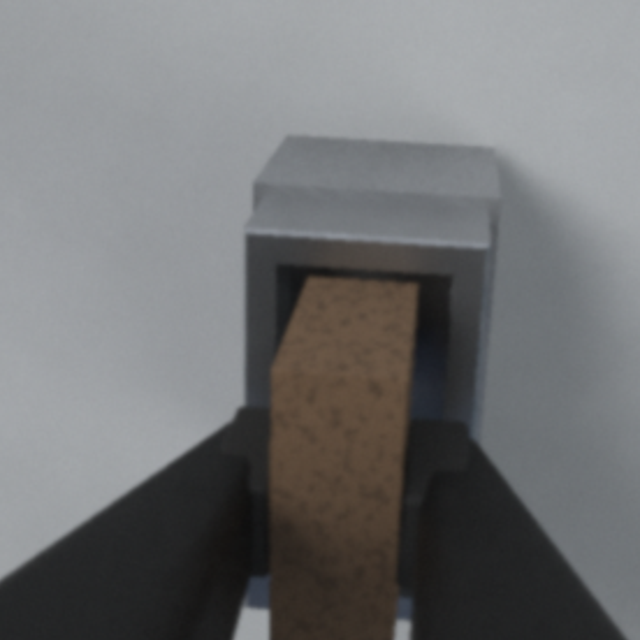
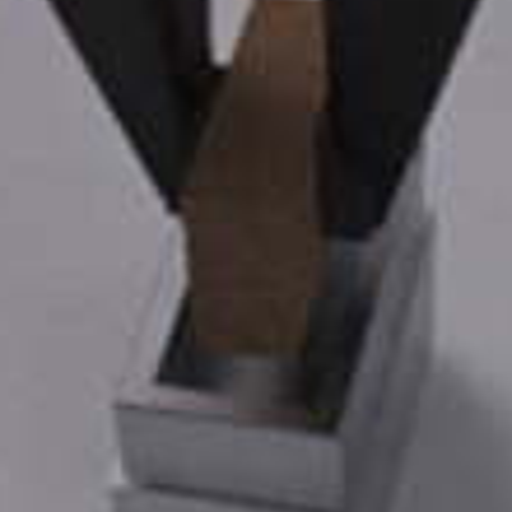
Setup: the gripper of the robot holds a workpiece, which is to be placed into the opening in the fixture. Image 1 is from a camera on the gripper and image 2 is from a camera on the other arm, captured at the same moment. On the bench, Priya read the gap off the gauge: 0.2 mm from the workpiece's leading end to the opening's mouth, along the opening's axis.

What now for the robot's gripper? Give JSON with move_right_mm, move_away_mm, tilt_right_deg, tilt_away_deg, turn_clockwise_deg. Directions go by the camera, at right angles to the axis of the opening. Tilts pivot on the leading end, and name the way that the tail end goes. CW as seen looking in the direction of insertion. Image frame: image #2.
{"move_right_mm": -0.6, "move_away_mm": -2.4, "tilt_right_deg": 0, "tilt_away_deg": 0, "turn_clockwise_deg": 0}
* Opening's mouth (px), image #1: (357, 441)
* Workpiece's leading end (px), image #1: (357, 422)
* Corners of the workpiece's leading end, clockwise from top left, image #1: (308, 276), (418, 283), (402, 554), (303, 547)
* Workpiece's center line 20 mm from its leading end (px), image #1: (337, 524)
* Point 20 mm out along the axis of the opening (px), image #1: (337, 545)
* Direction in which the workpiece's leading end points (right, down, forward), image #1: [0.06, -0.34, 0.94]
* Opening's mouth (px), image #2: (275, 264)
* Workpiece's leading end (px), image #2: (279, 248)
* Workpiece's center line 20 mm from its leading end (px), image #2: (271, 119)
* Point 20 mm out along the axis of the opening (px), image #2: (267, 136)
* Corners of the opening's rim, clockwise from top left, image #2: (238, 134), (389, 153), (315, 409), (151, 384)
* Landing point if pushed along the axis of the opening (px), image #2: (279, 249)
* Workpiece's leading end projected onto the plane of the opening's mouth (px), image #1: (357, 421)
